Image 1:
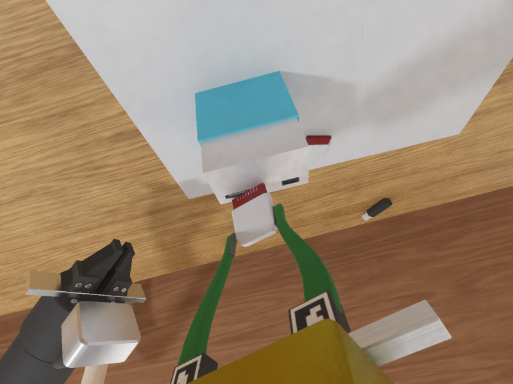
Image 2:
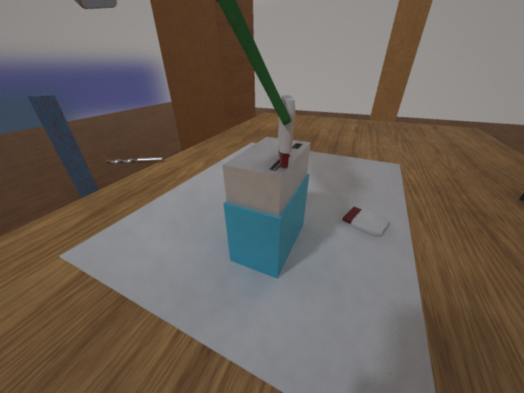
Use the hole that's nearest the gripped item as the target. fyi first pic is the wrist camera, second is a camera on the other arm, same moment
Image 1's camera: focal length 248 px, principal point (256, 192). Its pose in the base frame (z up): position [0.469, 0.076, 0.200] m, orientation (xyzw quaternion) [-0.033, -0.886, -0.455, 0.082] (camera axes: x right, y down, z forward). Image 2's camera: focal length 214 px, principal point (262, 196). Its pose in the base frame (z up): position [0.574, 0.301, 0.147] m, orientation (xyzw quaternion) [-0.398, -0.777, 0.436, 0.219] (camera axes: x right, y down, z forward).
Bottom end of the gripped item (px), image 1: (248, 192)
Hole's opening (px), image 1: (243, 192)
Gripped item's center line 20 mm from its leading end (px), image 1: (253, 214)
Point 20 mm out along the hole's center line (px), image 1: (247, 215)
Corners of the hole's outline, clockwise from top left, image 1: (224, 195), (262, 186), (263, 189), (226, 199)
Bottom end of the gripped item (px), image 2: (282, 159)
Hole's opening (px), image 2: (280, 161)
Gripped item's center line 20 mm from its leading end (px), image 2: (285, 130)
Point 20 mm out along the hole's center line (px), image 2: (281, 132)
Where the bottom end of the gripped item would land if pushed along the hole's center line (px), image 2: (282, 160)
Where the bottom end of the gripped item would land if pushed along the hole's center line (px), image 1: (248, 192)
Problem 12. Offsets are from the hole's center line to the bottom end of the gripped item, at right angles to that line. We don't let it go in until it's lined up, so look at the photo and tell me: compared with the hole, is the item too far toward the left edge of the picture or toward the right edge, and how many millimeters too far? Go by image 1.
Toward the right edge, 3.2 mm
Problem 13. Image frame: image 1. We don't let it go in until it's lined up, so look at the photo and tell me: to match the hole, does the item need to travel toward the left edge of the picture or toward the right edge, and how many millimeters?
Toward the left edge, 3.2 mm
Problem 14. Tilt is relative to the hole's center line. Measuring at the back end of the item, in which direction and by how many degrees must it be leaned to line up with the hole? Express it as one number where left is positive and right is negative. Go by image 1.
+2°
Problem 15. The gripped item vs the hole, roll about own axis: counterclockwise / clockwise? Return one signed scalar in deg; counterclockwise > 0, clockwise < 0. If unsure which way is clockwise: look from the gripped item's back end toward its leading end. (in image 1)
24
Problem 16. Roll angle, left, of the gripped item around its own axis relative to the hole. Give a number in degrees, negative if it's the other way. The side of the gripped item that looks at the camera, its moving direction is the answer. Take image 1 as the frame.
24
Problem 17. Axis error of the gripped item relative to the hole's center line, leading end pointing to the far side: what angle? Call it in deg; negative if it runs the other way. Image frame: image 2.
-1
